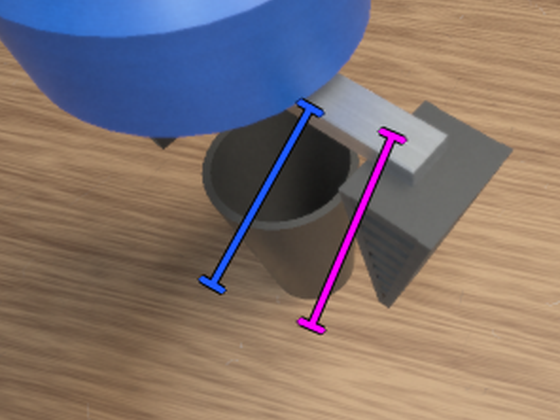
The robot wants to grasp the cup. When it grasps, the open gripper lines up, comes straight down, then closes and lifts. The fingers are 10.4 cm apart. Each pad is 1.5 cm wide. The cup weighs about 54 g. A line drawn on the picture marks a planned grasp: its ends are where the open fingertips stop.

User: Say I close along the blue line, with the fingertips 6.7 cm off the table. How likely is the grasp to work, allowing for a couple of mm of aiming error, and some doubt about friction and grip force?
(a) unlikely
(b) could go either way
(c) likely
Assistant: c
